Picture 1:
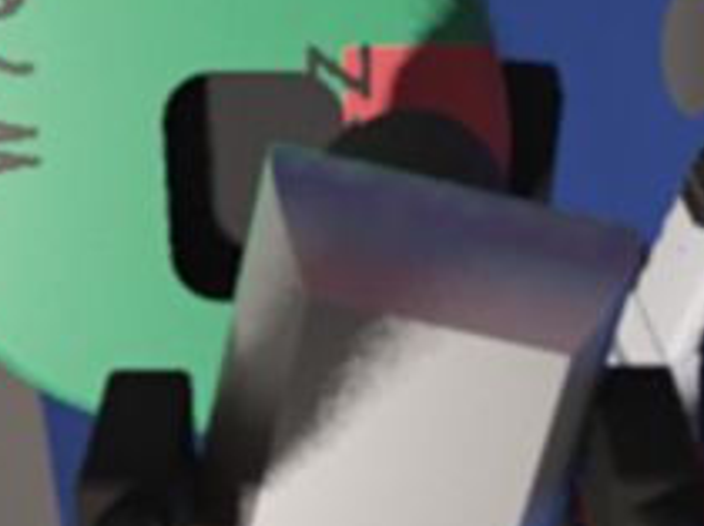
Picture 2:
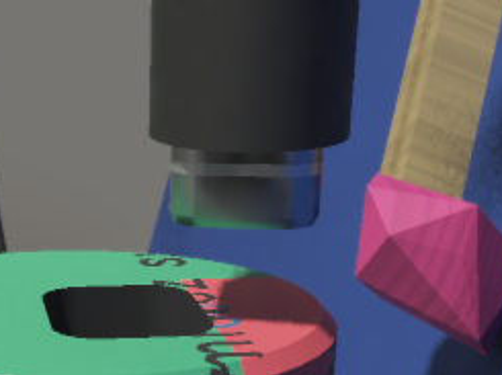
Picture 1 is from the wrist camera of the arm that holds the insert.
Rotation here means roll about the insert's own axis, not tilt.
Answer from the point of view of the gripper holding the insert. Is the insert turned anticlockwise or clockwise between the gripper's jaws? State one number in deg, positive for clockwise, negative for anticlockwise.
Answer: +14
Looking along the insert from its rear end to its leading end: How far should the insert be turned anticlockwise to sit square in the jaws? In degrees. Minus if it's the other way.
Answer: +14
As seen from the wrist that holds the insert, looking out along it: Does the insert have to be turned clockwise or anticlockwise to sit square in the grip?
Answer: anticlockwise
